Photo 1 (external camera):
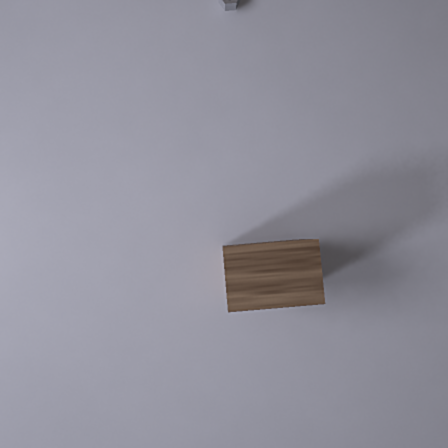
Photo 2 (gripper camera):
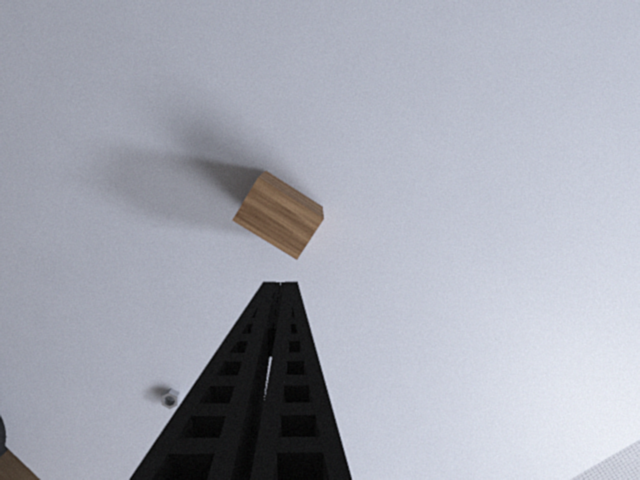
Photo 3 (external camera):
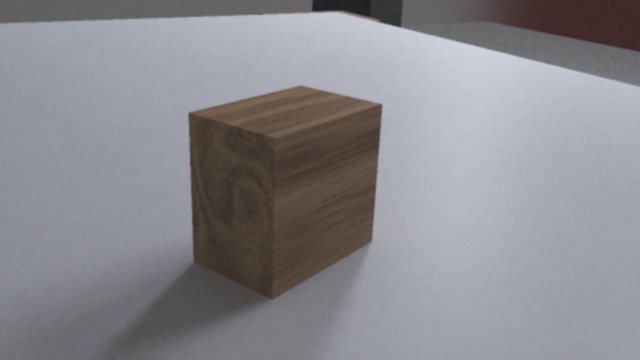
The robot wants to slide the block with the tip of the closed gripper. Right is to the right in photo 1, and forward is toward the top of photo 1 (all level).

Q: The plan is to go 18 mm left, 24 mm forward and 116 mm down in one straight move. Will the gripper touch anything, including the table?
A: No.
